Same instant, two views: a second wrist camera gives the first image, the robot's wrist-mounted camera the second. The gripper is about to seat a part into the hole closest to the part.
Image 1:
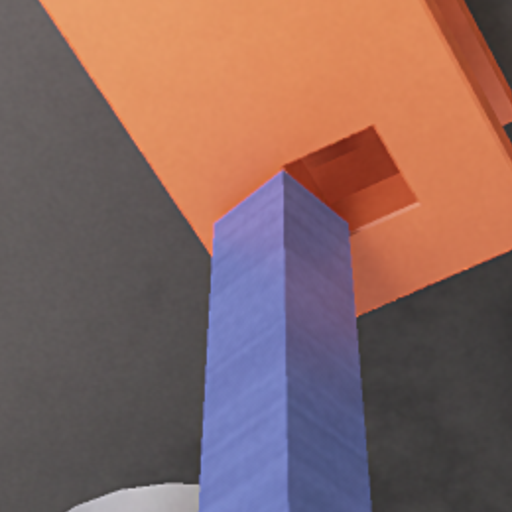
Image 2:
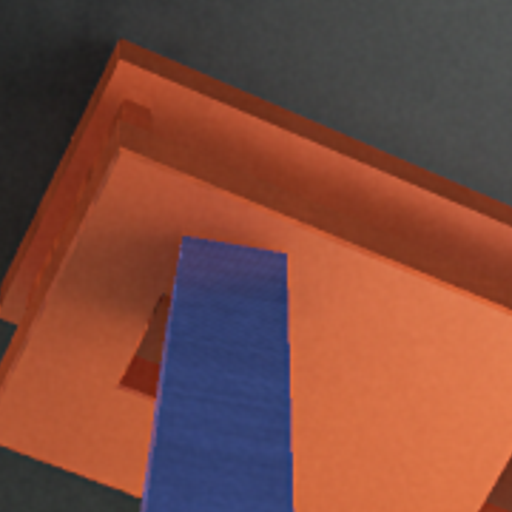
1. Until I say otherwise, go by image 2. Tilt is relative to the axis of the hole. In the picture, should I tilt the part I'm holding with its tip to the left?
Yes
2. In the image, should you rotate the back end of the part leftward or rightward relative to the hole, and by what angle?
Rightward, 4°
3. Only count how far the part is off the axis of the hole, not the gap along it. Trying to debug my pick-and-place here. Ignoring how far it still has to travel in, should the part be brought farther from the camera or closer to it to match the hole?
Farther
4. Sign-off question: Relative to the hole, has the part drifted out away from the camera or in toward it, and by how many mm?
In toward the camera, 6.7 mm
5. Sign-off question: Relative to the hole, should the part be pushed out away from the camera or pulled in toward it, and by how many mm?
Out away from the camera, 6.7 mm
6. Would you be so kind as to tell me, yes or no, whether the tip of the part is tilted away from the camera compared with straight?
Yes
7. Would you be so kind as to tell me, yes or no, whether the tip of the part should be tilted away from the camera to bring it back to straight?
No
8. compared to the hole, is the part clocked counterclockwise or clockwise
counterclockwise
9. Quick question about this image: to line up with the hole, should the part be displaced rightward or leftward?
It should be displaced leftward.
